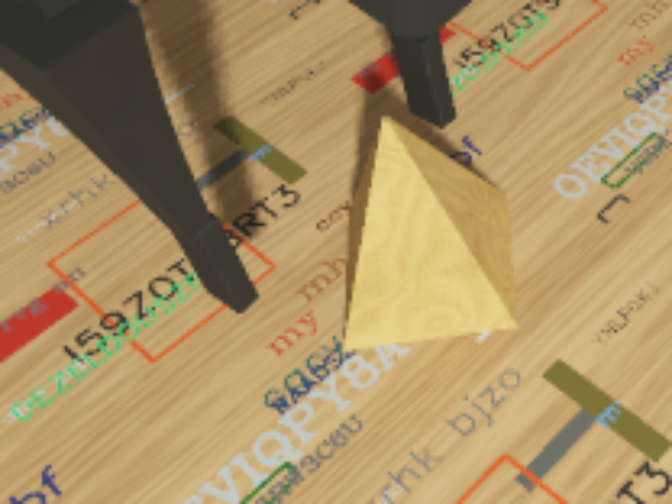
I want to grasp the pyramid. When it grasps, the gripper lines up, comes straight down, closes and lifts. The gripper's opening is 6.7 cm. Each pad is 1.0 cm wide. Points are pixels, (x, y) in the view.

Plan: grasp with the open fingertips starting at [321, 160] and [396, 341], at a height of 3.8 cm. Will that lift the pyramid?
No
